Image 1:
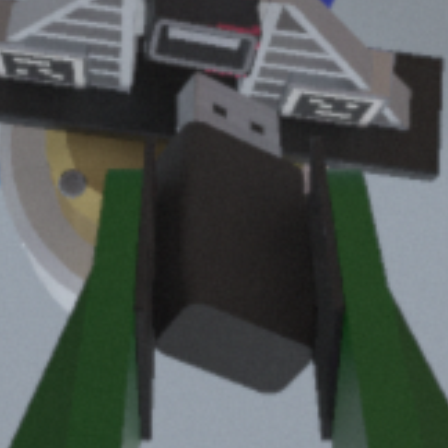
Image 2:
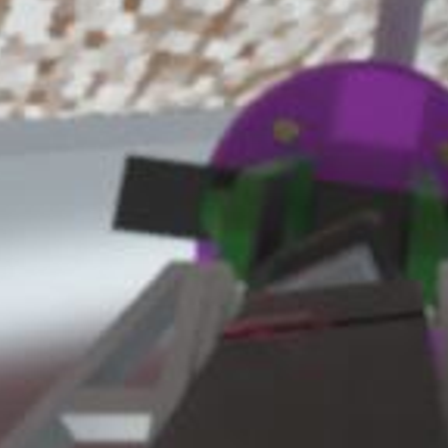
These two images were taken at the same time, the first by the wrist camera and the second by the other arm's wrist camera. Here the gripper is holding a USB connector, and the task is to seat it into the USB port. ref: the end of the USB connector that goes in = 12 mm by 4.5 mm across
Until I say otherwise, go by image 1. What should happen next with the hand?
Tilt the USB connector's back end 4° nearer to the camera, pivoting on its leading end. Roll it 18° anticlockwise, as seen from its back end. Move the USB connector 2.8 mm to the left and 0.7 mm nearer to the camera. Then push it straight in.

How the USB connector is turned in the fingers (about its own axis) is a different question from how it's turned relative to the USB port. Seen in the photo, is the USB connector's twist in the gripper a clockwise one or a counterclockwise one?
It's a clockwise twist.

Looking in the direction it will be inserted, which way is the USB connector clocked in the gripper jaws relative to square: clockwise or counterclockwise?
Clockwise
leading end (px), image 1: [228, 102]
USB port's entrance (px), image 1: [203, 47]
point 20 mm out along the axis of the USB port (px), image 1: [207, 136]
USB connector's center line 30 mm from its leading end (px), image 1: [233, 285]
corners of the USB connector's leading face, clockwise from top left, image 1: [196, 70], [277, 109], [258, 133], [177, 95]
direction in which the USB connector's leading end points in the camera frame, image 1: [0.00, -0.55, 0.84]
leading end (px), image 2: [313, 300]
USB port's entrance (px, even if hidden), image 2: [336, 330]
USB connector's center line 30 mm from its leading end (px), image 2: [334, 265]
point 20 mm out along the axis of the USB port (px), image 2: [345, 282]
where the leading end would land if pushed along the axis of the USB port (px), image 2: [303, 333]
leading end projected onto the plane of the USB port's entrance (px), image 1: [223, 50]
